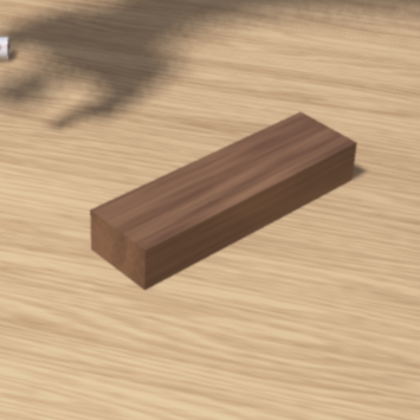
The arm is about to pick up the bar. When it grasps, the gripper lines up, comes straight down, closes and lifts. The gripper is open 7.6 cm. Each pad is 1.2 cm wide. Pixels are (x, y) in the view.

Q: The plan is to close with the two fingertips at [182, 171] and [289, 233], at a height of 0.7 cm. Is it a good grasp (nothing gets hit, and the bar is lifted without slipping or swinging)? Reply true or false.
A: true
